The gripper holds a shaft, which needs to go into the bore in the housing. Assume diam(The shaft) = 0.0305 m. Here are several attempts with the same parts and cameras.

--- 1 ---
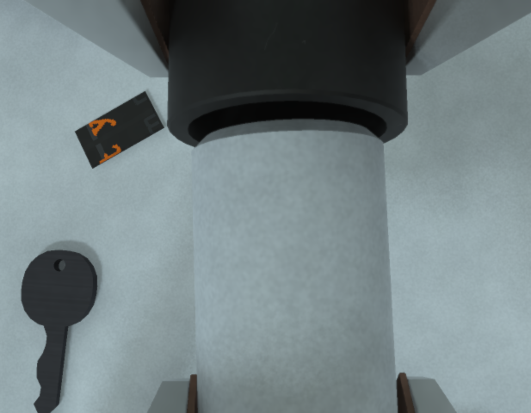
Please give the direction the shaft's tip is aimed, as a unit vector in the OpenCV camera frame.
[-0.04, -1.00, 0.07]

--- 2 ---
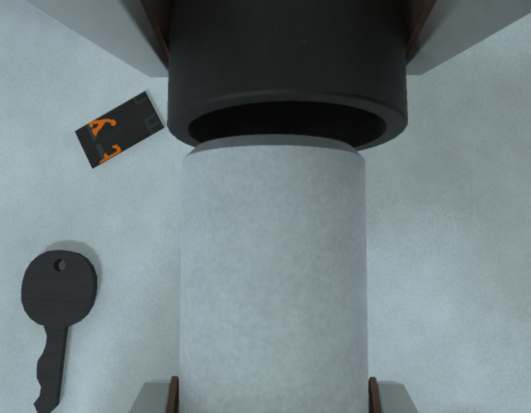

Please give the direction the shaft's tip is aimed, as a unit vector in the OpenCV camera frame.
[0.00, -1.00, 0.08]

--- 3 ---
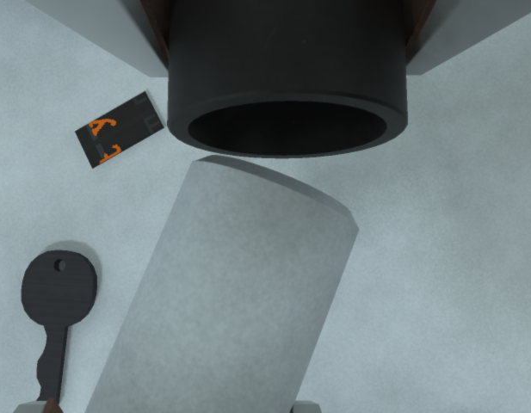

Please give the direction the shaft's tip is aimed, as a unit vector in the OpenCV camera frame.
[0.37, -0.92, 0.12]
